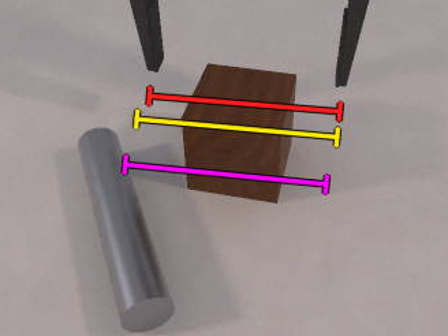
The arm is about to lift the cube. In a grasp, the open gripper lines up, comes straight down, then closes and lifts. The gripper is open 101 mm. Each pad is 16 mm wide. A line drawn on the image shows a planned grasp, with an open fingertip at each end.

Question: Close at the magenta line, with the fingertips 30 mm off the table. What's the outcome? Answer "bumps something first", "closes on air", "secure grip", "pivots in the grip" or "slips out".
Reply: closes on air
